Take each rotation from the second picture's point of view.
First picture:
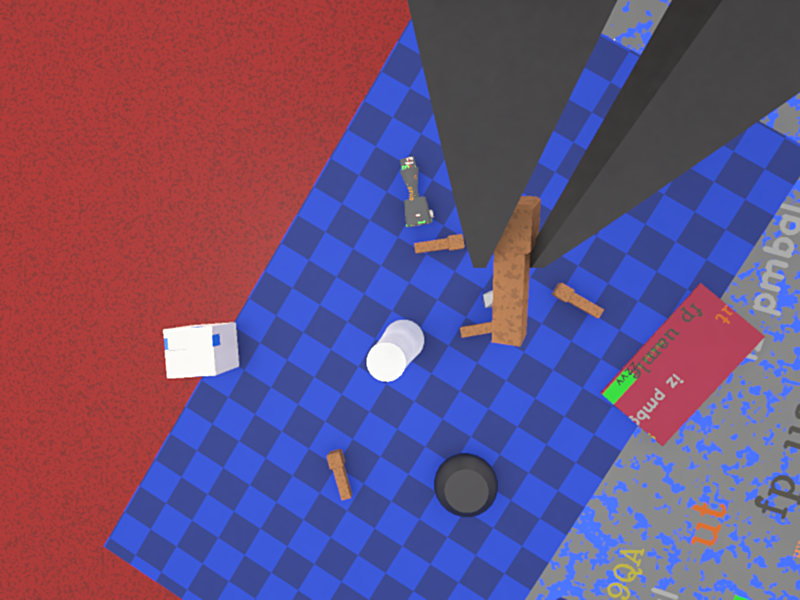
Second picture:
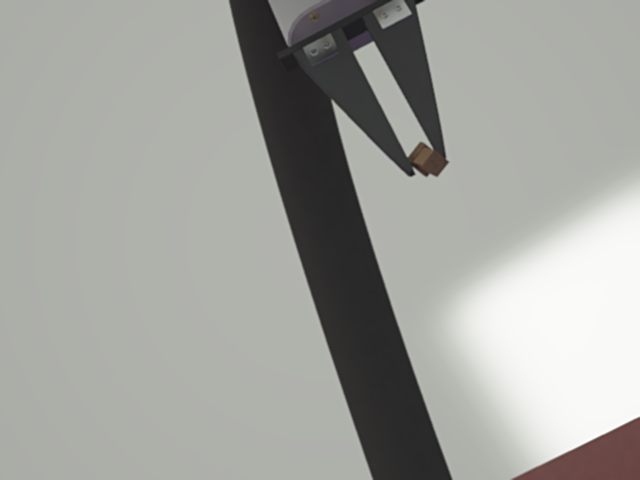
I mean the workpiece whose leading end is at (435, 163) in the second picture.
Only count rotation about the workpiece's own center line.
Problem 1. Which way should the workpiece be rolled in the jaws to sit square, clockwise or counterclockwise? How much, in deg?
Clockwise, 26°

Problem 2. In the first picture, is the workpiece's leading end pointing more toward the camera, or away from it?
Away

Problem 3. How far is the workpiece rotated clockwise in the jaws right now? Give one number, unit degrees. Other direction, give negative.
-26
